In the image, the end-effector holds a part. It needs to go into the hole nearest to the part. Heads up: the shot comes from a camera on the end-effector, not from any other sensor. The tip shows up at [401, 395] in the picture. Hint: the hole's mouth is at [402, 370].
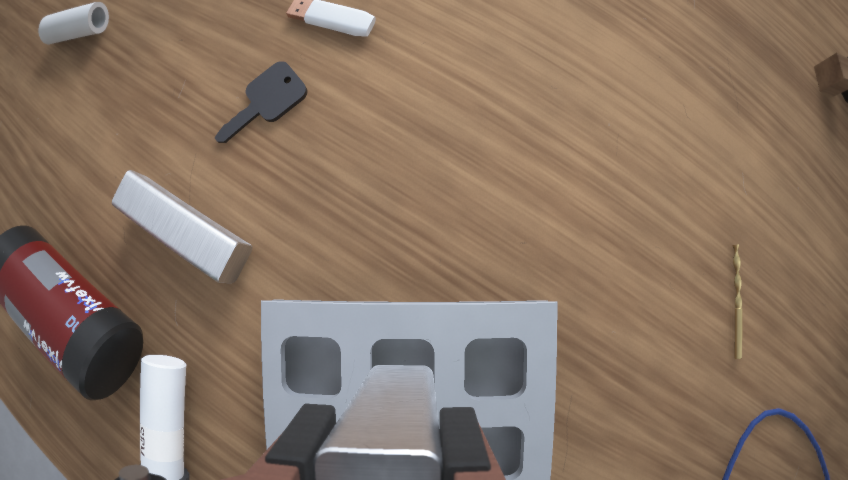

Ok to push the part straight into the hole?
Yes. It's lined up and straight, so push it straight in.
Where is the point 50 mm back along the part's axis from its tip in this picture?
[390, 449]
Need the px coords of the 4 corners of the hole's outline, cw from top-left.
[370, 338], [434, 339], [434, 401], [370, 400]
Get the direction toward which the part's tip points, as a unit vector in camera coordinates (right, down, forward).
[0.00, 0.11, 0.99]
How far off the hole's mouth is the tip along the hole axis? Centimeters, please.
Hard to tell from nearly end-on: probably 2.00 to 3.90 cm. A side view would settle it.
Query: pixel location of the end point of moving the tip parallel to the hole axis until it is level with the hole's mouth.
[405, 374]
